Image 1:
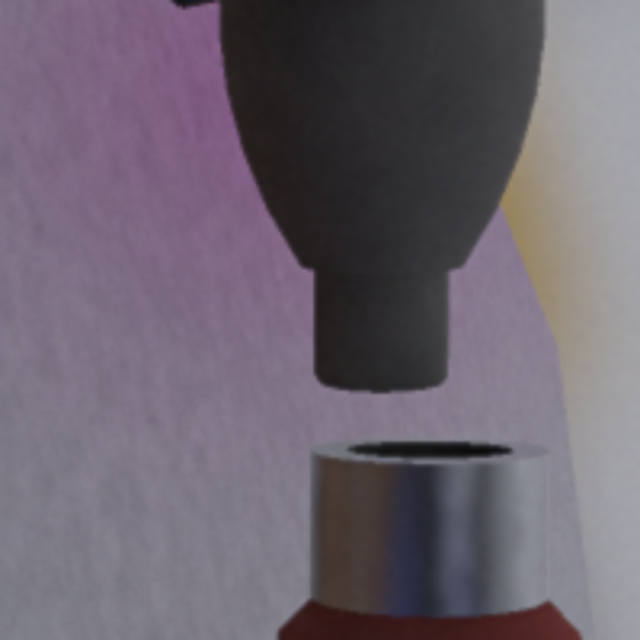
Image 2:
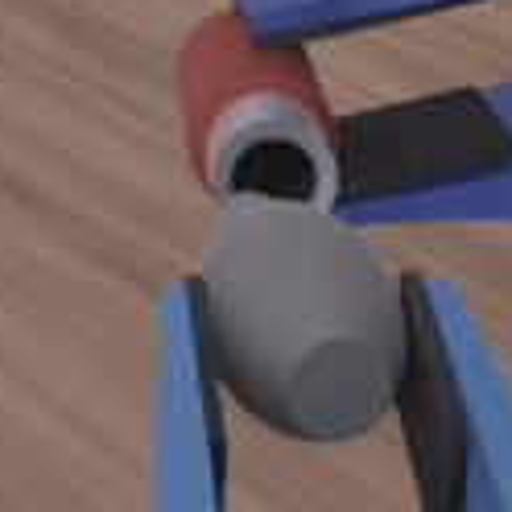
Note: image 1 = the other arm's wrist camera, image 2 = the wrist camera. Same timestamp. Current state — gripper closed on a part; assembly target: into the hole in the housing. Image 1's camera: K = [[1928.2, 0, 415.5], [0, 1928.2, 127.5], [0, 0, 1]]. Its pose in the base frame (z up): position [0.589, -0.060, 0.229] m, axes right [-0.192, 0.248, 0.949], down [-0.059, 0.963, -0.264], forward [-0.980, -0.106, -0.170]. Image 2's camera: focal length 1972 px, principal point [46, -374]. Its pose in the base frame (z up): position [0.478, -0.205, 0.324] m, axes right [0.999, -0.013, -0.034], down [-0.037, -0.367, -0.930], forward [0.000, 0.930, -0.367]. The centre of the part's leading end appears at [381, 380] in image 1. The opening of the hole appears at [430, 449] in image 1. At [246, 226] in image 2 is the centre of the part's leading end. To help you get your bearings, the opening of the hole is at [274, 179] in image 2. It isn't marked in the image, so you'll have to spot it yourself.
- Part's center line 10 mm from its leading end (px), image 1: [382, 181]
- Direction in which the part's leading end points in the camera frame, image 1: [0.00, 1.00, 0.06]
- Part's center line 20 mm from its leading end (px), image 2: [301, 323]
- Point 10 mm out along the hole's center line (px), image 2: [288, 225]
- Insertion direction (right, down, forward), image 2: [0.00, -0.11, 0.99]
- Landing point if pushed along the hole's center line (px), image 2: [242, 213]
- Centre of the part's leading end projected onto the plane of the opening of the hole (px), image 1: [381, 441]

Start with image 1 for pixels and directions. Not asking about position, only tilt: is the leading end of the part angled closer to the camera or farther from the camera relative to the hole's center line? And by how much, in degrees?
7.0° farther

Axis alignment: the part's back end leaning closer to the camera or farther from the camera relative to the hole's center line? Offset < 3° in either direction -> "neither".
Closer

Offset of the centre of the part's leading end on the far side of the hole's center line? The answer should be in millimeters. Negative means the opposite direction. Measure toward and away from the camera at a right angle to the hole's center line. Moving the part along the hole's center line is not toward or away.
3.5

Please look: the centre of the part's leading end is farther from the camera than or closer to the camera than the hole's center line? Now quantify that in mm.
3.5 mm farther
